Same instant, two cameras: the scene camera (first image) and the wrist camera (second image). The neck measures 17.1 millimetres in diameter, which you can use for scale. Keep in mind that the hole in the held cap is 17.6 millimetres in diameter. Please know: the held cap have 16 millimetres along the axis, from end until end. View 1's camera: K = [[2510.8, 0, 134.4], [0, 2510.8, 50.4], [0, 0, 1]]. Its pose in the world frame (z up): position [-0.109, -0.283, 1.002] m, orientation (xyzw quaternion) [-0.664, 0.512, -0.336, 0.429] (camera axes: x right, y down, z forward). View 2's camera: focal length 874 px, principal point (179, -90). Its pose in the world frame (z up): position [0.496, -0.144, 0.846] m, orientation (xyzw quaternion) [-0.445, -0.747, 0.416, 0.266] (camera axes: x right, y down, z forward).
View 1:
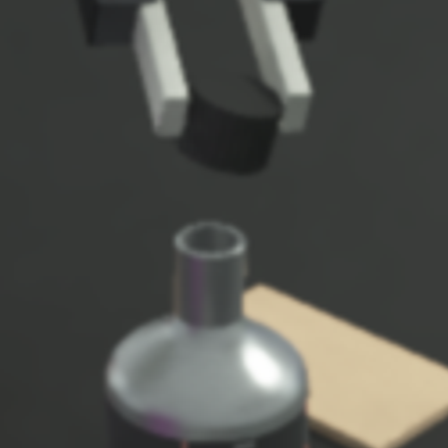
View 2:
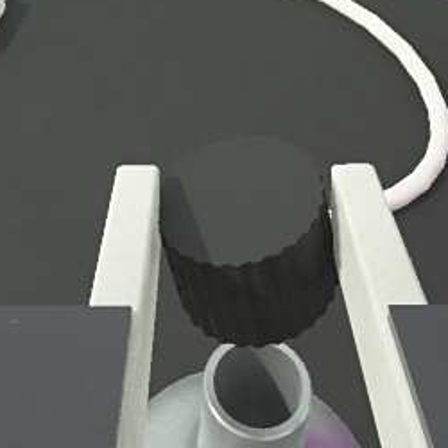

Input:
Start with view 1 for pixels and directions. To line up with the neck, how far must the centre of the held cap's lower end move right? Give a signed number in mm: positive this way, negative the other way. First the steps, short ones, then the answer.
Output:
Lower end at (220, 150), neck at (210, 239)
Gap along the axis ≈ 24.7 mm
Pushed straight on, it lands at (218, 241)
Its miss has a component of 8.2 px right
Scale that way ≈ 4.12 px/mm
Offset = 8.2 / 4.12 = 2.0 mm
=> -2.0
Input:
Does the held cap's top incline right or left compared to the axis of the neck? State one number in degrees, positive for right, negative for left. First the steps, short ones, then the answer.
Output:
Lower end at (220, 150)
10 mm back along its center line: (231, 113)
If it were straight, that would be at (221, 112)
The difference has a component of 10.5 px right
At about 4.22 px/mm, that's 10.5 / 4.22 = 2.5 mm
Its top leans asin(2.5 / 10) = 14° that way, so its lower end points left
=> 14
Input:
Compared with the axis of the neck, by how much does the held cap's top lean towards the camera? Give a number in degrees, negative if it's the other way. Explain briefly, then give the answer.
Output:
Lower end at (220, 150)
10 mm back along its center line: (231, 113)
If it were straight, that would be at (221, 112)
The difference has a component of 0.0 px towards the camera
At about 1.81 px/mm, that's 0.0 / 1.81 = 0.0 mm
Its top leans asin(0.0 / 10) = 0° that way
=> 0
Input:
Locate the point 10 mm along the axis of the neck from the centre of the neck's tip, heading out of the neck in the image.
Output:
(211, 203)
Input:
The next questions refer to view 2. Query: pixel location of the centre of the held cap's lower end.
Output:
(257, 274)
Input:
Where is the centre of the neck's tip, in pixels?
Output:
(257, 383)
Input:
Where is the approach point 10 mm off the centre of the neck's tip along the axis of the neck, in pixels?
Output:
(262, 344)
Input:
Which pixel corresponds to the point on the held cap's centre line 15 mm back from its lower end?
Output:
(238, 198)
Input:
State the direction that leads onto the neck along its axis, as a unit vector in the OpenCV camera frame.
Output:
[-0.03, 0.86, 0.51]
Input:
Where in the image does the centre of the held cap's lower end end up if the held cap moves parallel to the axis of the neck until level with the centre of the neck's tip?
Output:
(246, 375)
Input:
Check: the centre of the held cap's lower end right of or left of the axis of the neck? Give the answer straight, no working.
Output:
left
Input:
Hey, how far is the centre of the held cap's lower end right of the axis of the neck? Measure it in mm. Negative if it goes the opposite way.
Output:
-1.9
